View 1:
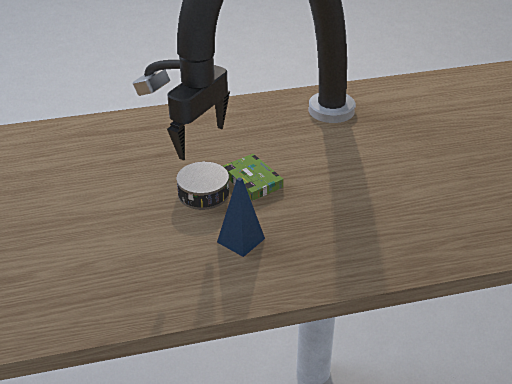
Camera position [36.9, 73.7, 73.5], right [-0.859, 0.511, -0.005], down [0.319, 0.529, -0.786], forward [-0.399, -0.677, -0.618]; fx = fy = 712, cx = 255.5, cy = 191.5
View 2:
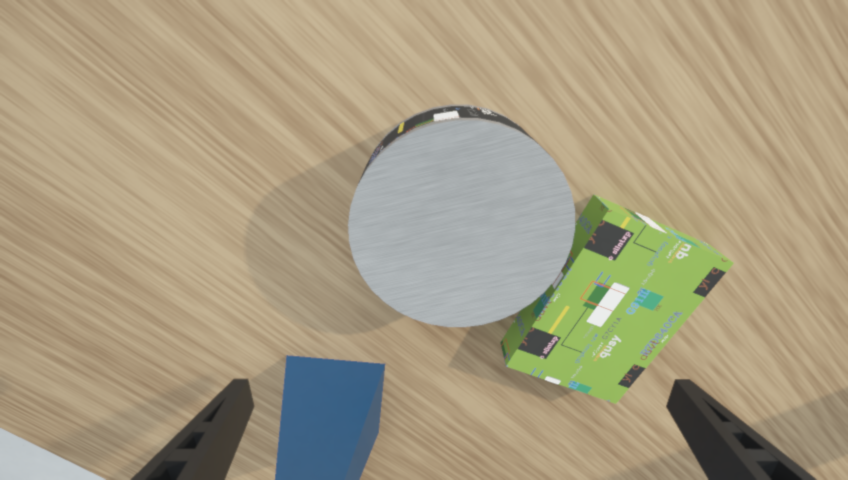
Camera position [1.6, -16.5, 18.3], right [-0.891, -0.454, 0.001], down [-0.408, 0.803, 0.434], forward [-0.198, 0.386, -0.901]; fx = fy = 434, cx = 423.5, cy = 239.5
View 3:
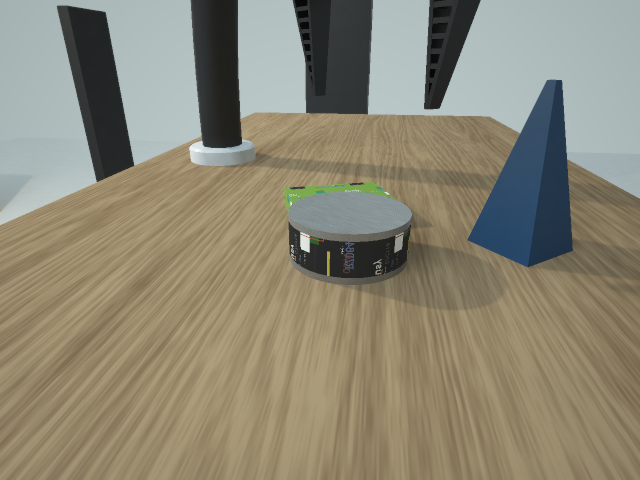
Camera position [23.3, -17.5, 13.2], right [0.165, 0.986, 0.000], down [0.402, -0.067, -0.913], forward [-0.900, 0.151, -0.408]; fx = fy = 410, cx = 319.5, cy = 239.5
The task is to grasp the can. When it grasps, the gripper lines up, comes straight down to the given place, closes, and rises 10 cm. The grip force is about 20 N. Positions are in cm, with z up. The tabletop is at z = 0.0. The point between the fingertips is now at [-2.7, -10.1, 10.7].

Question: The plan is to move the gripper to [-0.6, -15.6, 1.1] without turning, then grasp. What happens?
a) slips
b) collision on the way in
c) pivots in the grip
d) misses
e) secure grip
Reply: d

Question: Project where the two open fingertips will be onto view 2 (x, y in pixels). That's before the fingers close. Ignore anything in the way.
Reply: [332, 85] and [593, 85]

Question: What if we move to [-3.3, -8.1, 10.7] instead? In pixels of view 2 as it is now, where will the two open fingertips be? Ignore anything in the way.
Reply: [252, 454] and [637, 454]

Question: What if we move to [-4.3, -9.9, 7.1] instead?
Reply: [338, 328] and [647, 328]

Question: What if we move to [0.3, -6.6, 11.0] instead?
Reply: [83, 457] and [483, 457]
